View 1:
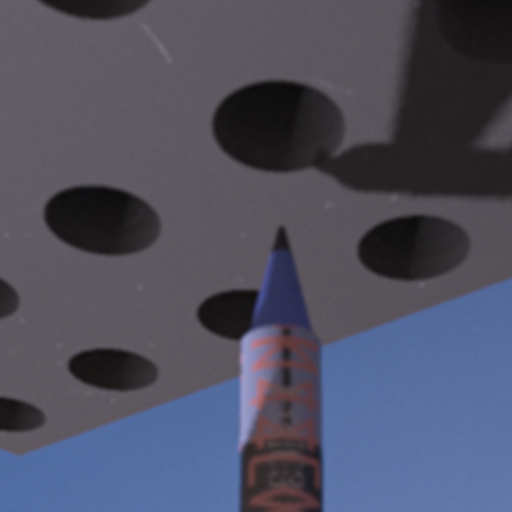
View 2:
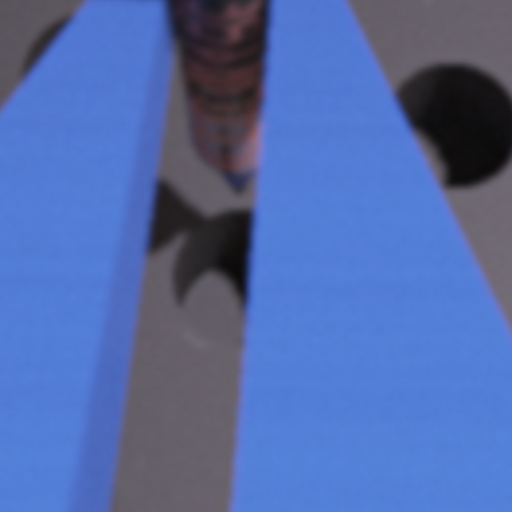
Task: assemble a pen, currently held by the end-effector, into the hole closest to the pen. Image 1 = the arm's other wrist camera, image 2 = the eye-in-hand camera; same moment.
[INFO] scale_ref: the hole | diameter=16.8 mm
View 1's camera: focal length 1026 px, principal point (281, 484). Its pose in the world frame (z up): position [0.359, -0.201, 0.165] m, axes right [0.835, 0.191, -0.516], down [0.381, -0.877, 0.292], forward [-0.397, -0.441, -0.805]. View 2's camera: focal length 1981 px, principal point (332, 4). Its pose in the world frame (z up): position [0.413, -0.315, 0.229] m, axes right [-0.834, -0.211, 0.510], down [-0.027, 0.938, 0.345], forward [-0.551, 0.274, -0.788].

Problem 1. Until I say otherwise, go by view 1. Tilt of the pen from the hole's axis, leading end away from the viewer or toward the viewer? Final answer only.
Toward
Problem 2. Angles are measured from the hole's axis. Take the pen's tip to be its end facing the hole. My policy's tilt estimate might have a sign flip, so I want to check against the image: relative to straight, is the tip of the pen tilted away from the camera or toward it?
The tip is tilted toward the camera.
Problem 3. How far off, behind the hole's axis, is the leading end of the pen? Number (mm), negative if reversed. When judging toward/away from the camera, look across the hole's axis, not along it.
7.0
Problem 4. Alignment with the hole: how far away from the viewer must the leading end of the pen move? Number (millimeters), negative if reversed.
-7.0
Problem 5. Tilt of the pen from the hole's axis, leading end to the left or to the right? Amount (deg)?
Left, 1 degree
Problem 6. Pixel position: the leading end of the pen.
(281, 228)
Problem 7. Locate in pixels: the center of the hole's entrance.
(278, 129)
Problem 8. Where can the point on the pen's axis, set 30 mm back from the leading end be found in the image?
(281, 446)
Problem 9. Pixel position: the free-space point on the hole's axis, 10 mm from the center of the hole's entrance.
(276, 195)
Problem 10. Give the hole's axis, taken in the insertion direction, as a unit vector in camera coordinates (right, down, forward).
[0.02, -0.93, 0.37]
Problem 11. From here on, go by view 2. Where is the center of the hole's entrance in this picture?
(242, 275)
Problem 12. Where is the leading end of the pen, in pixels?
(239, 191)
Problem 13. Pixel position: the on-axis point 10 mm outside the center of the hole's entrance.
(241, 248)
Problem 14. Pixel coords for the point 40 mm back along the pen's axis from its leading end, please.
(226, 32)
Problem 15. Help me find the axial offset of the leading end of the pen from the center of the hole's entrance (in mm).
9.7 mm
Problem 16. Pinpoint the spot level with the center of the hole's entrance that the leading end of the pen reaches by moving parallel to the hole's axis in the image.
(240, 219)
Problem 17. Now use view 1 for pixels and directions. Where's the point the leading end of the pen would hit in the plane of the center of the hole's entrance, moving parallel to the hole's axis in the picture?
(283, 166)
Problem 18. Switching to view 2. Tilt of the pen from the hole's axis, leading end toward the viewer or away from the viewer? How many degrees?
Toward, 3 degrees
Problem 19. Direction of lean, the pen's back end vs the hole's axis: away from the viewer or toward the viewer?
Away
